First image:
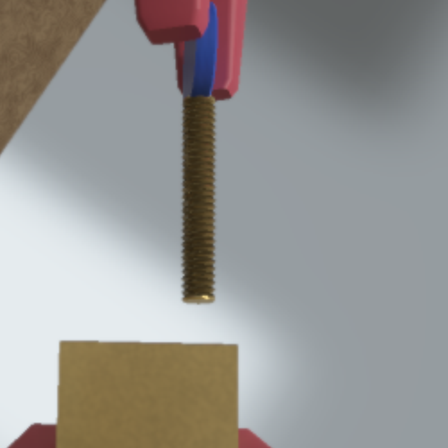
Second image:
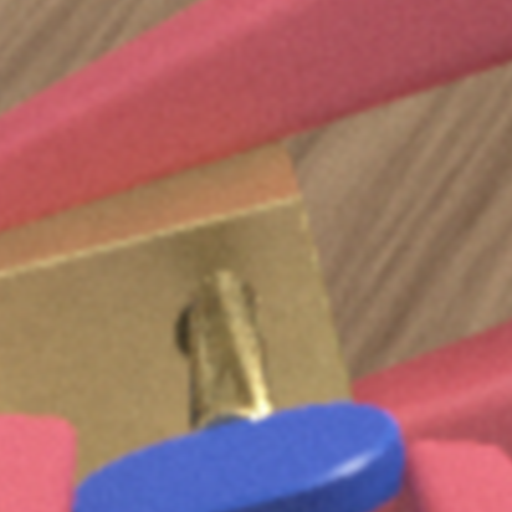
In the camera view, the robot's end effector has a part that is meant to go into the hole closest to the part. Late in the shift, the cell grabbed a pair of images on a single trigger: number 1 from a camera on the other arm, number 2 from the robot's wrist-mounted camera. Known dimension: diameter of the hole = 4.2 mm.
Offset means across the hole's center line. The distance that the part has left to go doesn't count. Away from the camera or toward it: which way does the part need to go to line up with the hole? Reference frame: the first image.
away
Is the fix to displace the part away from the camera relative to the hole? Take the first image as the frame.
Yes
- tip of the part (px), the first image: (198, 301)
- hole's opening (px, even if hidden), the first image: (172, 348)
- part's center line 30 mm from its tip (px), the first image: (199, 53)
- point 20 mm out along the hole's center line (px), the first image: (174, 179)
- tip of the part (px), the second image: (224, 306)
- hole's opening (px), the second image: (209, 333)
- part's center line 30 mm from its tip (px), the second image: (235, 490)
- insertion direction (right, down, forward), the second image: [0.02, -0.19, 0.98]
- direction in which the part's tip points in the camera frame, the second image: [0.05, -0.20, 0.98]
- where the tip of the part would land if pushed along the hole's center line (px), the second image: (220, 282)
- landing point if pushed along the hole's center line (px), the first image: (198, 347)
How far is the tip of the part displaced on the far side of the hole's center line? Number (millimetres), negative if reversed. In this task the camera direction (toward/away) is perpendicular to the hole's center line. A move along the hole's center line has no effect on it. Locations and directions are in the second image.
-2.9
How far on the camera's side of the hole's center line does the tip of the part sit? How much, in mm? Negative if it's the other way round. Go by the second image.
2.9
